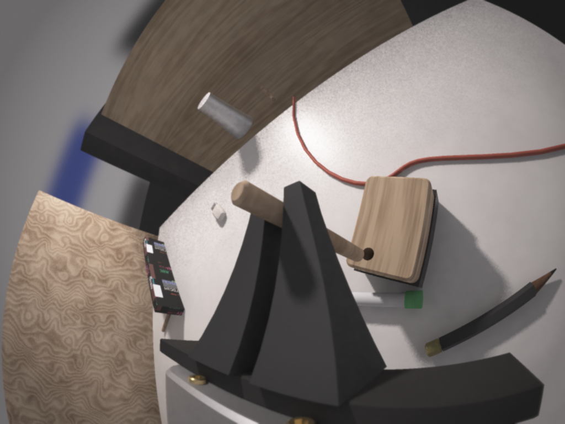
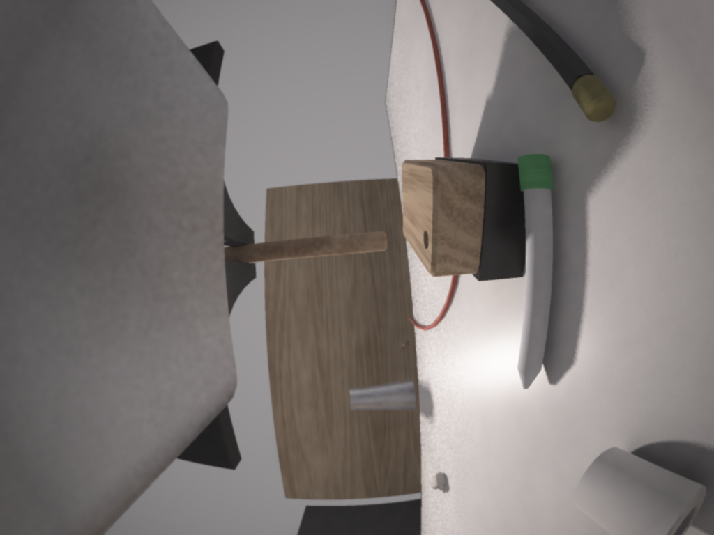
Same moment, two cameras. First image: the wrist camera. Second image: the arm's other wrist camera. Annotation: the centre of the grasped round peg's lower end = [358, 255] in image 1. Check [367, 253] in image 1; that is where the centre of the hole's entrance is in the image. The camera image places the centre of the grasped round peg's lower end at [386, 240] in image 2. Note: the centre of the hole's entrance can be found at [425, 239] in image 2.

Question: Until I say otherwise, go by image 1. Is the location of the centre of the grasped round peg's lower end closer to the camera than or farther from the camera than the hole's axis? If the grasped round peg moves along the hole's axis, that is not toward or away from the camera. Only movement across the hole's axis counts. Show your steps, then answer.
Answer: Image 1: tip at [358, 255], hole at [367, 253]
Image 2: tip at [386, 240], hole at [425, 239]
Let g be the gap along the axis, d the offset away from image 1's camera, and s the offset downward in image 1
s ≈ 2.7 mm
In image 1 it looks 3.9 mm out along the axis: 0.38 g + 0.92 d - 0.03 s = 3.9
In image 2 it looks 13.9 mm out along the axis: 0.97 g + 0.13 d - 0.22 s = 13.9
Solving: g = 15.2 mm, d = -2.0 mm
=> Closer
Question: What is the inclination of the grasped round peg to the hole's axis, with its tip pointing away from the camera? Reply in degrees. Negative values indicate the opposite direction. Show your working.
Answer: Tip at [358, 255]
50 mm back along its center line: [293, 221]
If it were straight, that would be at [295, 225]
The difference has a component of 3.9 px farther from the camera
At about 2.4 px/mm, that's 3.9 / 2.4 = 1.6 mm
Its tail end leans asin(1.6 / 50) = 2° that way, so its tip points closer to the camera
=> -2
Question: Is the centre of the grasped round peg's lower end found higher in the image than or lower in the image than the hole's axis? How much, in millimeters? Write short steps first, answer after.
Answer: Tip at [358, 255], hole at [367, 253]
Gap along the axis ≈ 15.2 mm
Pushed straight in, it lands at [368, 259]
Its miss has a component of 5.0 px down in the image
Scale that way ≈ 1.86 px/mm
Offset = 5.0 / 1.86 = 2.7 mm
=> Lower, 2.7 mm
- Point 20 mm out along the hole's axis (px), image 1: [353, 246]
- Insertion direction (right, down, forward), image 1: [0.65, 0.33, 0.69]
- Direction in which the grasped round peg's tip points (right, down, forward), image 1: [0.66, 0.36, 0.66]
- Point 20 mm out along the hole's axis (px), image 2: [372, 242]
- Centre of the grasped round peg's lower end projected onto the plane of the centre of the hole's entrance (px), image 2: [428, 238]
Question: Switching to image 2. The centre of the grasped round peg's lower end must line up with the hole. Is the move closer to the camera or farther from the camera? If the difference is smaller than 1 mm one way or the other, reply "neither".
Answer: Farther
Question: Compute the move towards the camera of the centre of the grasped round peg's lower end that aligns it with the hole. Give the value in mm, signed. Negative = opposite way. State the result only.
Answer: -3.3
